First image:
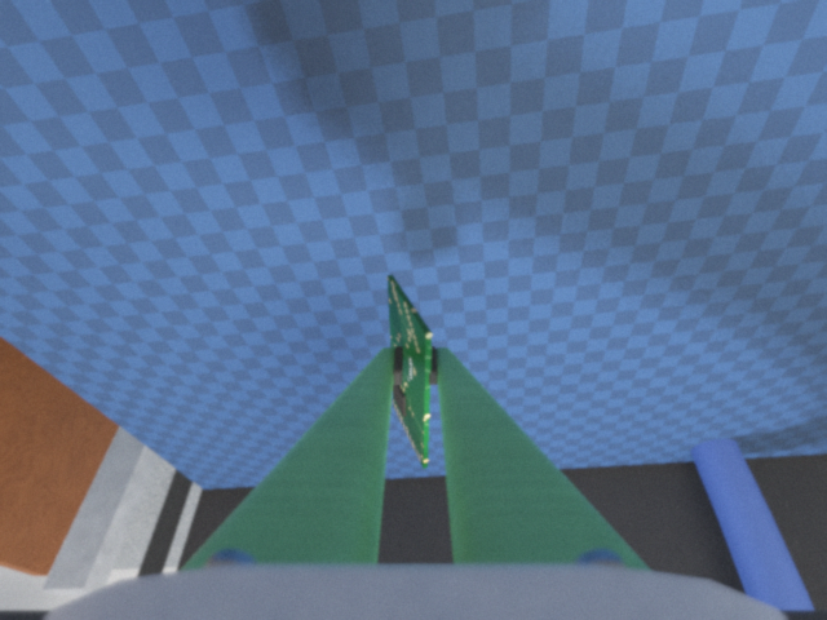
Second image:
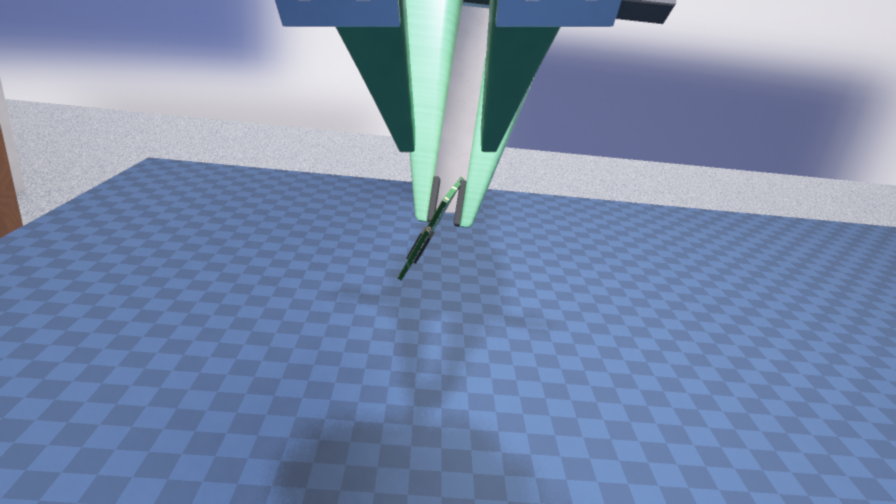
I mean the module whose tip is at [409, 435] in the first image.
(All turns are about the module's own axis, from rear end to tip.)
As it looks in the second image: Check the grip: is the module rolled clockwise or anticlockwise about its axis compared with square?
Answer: Clockwise
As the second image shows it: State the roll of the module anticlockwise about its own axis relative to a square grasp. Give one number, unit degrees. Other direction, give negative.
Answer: -23
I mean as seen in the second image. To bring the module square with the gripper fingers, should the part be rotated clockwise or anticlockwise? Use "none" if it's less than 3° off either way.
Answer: Anticlockwise
